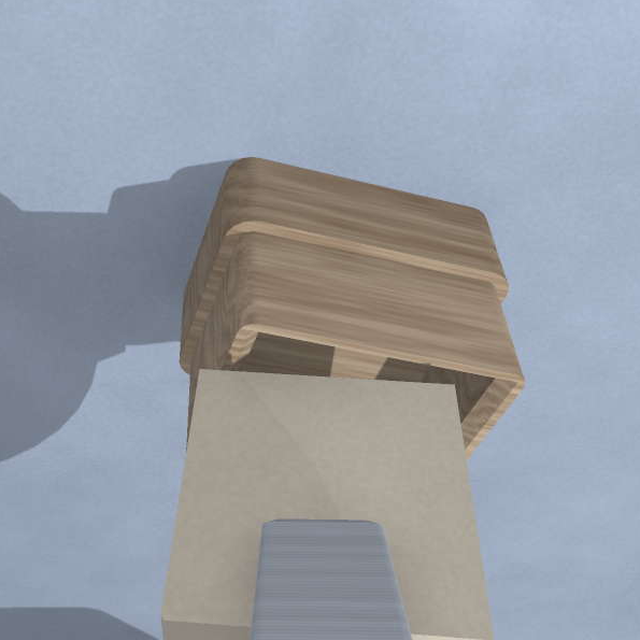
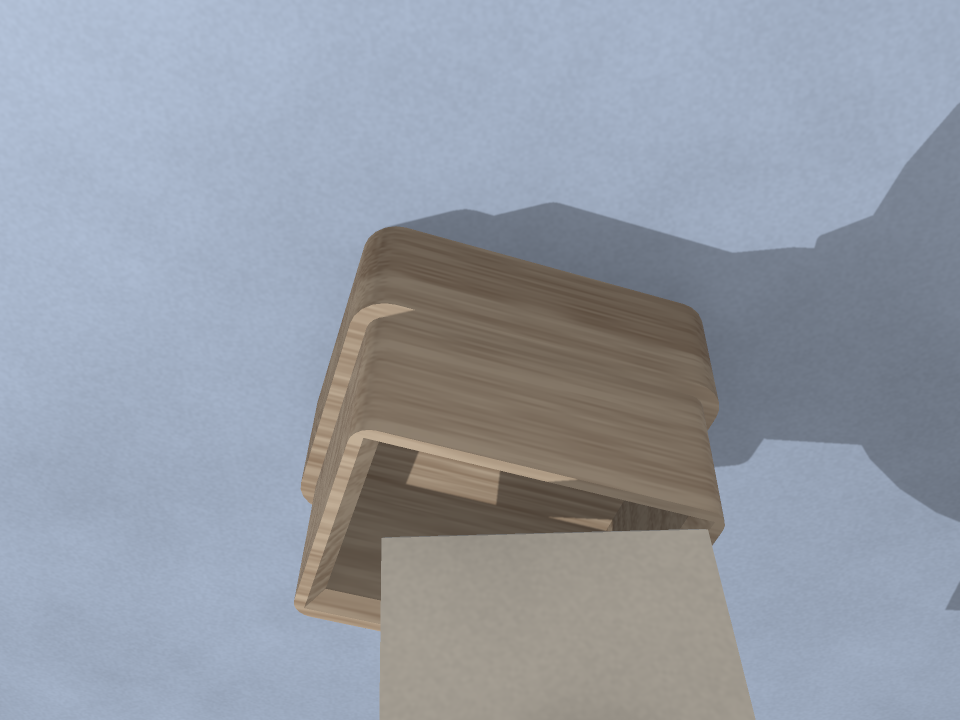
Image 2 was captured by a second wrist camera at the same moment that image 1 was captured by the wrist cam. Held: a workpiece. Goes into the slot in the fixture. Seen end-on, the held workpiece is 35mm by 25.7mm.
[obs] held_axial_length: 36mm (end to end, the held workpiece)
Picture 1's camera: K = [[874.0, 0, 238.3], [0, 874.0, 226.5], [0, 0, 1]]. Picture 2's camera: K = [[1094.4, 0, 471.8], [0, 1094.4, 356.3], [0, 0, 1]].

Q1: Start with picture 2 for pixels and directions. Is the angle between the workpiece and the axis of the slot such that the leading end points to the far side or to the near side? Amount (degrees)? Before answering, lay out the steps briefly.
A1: Leading end at [537, 598]
10 mm back along its center line: [546, 677]
If it were straight, that would be at [539, 673]
The difference has a component of 3.7 px to the far side
At about 5.29 px/mm, that's 3.7 / 5.29 = 0.7 mm
Its rear end leans asin(0.7 / 10) = 4° that way, so its leading end points to the near side
So: 4 deg to the near side
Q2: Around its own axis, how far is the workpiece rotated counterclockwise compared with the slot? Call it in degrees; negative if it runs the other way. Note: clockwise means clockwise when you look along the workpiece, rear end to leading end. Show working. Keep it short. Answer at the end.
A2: Across its leading end, its midline runs from [388, 602] to [684, 594]
Matched to the slot, that would run from [393, 578] to [672, 616]
So it's rolled about 16° counterclockwise
So: +16
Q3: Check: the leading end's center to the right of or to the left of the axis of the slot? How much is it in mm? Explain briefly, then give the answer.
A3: Leading end at [537, 598], slot at [499, 567]
Gap along the axis ≈ 3.3 mm
Pushed straight in, it lands at [537, 575]
Its miss has a component of 37.9 px right
Scale that way ≈ 8.55 px/mm
Offset = 37.9 / 8.55 = 4.4 mm
So: 4.4 mm right
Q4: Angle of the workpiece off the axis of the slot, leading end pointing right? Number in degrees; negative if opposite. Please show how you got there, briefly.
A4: Leading end at [537, 598]
10 mm back along its center line: [546, 677]
If it were straight, that would be at [539, 673]
The difference has a component of 7.2 px right
At about 9.24 px/mm, that's 7.2 / 9.24 = 0.8 mm
Its rear end leans asin(0.8 / 10) = 5° that way, so its leading end points left
So: -5
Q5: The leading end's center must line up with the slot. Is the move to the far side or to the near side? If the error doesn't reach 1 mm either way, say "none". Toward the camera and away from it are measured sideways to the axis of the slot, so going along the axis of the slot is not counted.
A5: near side
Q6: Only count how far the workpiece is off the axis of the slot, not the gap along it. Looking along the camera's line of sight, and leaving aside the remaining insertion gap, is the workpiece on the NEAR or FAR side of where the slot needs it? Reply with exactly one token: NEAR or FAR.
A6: FAR
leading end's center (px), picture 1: [320, 435]
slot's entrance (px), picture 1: [348, 421]
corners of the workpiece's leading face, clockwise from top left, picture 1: [202, 369], [450, 384], [426, 495], [206, 480]
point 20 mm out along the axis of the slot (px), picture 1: [362, 545]
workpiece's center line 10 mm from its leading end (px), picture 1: [319, 492]
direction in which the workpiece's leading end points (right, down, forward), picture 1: [0.08, -0.60, 0.79]
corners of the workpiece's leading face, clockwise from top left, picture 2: [385, 537], [702, 528], [668, 650], [391, 659]
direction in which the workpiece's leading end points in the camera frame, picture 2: [-0.05, -0.70, 0.71]
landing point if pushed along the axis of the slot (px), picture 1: [318, 416]
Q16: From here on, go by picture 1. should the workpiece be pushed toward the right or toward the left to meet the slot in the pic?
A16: toward the right
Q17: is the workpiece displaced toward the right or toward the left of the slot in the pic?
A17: toward the left
